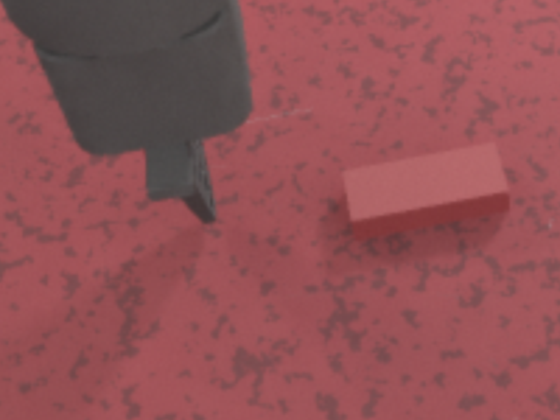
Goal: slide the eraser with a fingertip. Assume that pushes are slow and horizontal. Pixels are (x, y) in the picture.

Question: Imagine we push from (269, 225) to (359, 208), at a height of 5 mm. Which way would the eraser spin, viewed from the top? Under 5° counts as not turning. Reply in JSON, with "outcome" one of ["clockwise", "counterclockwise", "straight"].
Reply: {"outcome": "straight"}
